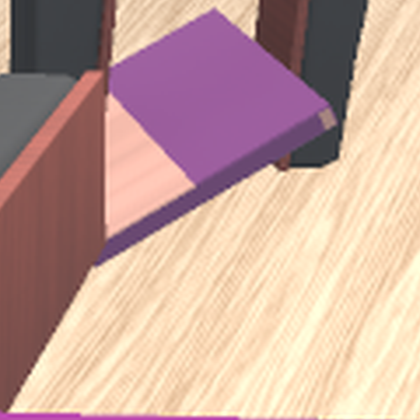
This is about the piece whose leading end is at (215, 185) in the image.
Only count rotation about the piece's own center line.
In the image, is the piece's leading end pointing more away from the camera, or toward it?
Toward
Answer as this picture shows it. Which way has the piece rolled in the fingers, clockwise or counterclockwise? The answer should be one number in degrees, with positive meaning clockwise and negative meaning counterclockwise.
-32
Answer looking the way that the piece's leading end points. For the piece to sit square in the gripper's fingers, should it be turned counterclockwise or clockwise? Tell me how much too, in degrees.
Counterclockwise, 32 degrees
